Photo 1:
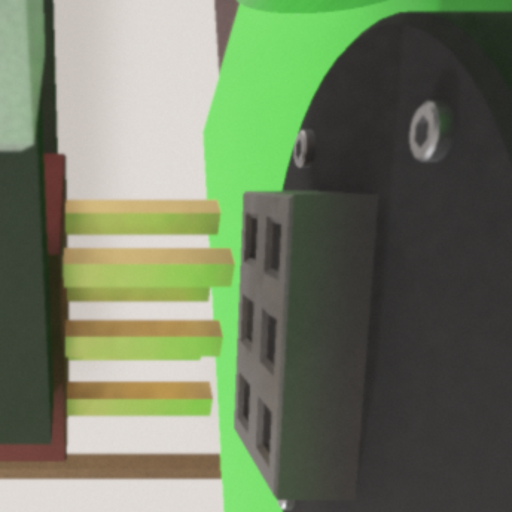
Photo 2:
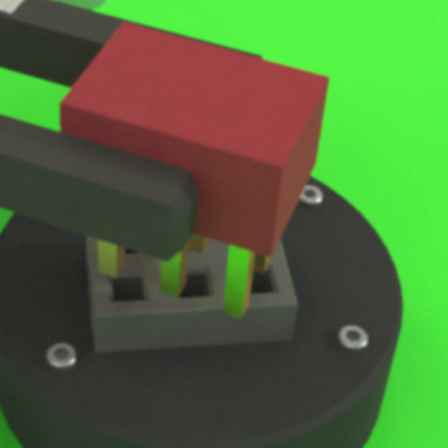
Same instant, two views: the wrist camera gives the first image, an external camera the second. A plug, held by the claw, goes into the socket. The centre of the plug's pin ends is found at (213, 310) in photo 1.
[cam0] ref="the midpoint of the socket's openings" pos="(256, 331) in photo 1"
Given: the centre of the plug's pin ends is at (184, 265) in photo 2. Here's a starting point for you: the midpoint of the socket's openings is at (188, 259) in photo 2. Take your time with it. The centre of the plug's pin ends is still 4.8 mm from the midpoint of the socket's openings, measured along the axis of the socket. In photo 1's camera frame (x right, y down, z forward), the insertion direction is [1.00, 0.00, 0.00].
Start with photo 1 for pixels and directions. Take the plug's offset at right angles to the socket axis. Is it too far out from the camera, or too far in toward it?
Too far out from the camera, 5.7 mm.
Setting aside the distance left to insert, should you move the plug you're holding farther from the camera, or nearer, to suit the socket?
Nearer
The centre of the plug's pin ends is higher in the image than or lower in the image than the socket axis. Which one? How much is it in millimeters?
higher, 2.9 mm
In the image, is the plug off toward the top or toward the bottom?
Top
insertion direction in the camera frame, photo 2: [-0.03, 0.76, 0.65]
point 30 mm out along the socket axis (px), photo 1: (36, 331)
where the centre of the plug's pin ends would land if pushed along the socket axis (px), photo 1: (247, 310)
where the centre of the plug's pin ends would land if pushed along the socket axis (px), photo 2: (183, 284)
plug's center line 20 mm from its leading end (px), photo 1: (74, 310)
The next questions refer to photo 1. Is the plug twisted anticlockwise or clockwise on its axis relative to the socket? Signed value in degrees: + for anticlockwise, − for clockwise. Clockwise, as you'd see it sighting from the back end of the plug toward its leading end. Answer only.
-29
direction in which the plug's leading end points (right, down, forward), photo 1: [1.00, 0.00, 0.00]
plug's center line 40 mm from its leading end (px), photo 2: (197, 91)
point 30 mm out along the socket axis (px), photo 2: (197, 137)
